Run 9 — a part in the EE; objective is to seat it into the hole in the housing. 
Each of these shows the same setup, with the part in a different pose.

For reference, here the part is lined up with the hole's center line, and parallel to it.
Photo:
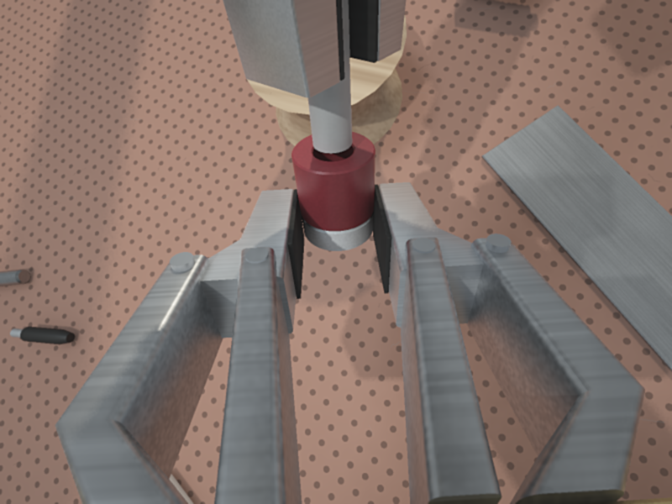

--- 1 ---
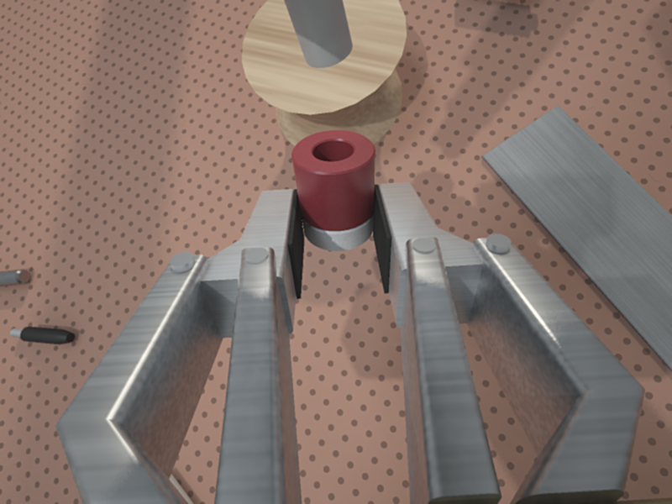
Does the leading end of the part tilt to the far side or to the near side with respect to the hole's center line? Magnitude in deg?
Far side, 15 degrees
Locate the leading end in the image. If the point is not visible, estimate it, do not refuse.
(328, 51)
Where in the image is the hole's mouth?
(333, 149)
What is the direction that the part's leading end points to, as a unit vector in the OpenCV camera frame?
[0.25, 0.45, 0.86]
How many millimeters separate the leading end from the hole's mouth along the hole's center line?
23.7 mm

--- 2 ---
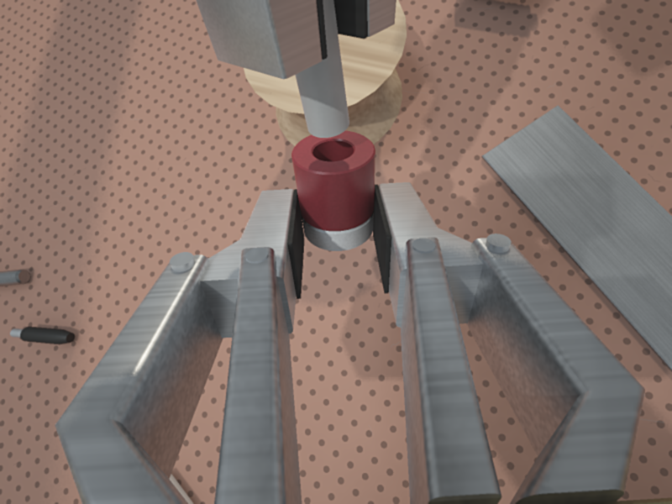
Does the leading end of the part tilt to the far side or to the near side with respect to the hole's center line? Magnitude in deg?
Far side, 7 degrees
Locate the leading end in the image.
(328, 124)
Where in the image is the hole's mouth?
(333, 149)
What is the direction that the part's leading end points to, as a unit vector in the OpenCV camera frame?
[0.14, 0.59, 0.80]
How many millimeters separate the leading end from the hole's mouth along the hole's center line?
8.0 mm

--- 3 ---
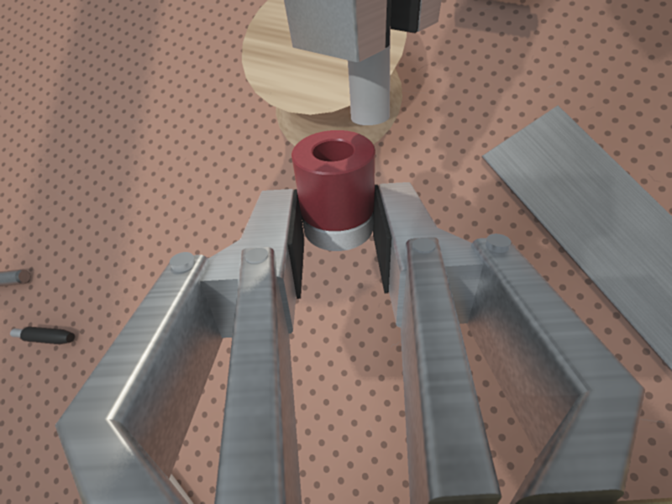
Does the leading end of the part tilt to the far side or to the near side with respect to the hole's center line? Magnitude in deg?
Near side, 3 degrees
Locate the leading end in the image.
(370, 117)
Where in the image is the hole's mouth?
(333, 149)
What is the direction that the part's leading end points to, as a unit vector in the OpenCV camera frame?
[0.09, 0.72, 0.69]
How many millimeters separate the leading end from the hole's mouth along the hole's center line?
4.9 mm

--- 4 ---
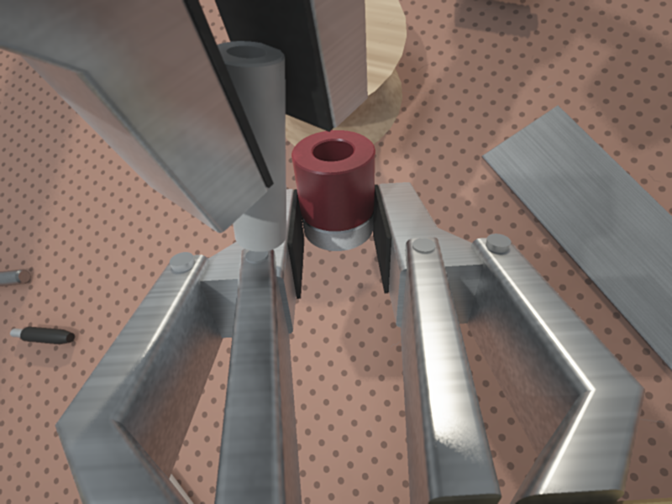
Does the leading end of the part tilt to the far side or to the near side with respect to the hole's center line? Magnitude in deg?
0 degrees
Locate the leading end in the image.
(261, 234)
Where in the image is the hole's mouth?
(333, 149)
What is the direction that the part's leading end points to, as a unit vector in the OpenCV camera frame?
[-0.09, 0.70, 0.70]
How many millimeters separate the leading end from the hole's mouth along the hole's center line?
0.9 mm

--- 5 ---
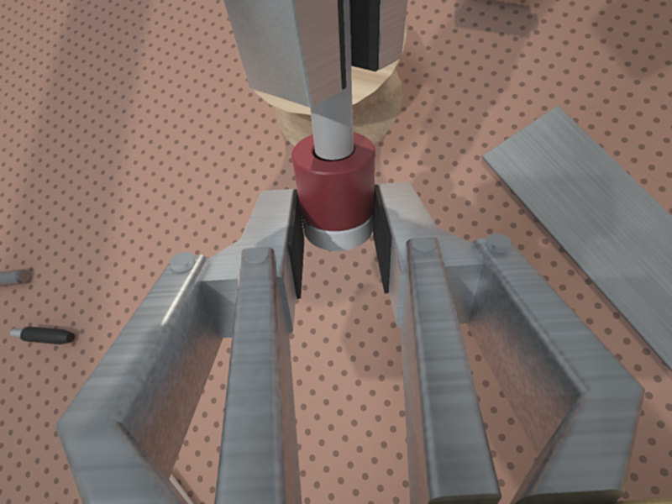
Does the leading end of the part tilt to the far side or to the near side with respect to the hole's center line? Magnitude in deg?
0 degrees
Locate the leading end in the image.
(334, 149)
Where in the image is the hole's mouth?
(333, 149)
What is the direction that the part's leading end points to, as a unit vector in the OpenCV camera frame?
[0.05, 0.69, 0.73]
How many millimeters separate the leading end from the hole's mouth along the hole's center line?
0.2 mm

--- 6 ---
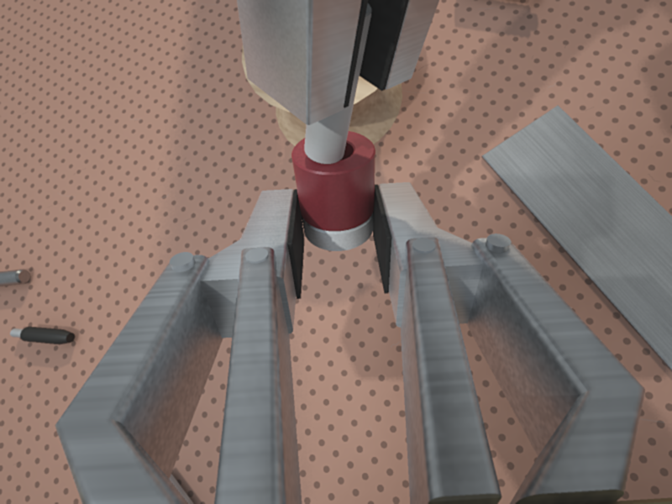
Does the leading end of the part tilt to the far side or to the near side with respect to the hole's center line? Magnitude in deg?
Far side, 9 degrees
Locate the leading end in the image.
(324, 150)
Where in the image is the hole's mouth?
(333, 149)
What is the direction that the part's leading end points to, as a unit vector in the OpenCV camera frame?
[-0.15, 0.56, 0.81]
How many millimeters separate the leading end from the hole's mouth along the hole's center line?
1.4 mm

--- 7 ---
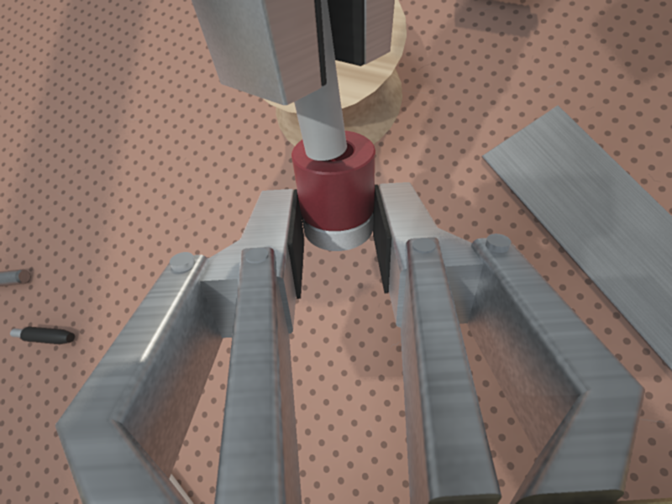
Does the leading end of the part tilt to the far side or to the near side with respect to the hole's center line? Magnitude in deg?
Far side, 1 degree
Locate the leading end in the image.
(326, 148)
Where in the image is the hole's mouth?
(333, 149)
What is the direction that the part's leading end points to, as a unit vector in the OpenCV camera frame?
[0.14, 0.66, 0.74]
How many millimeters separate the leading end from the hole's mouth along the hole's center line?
3.6 mm
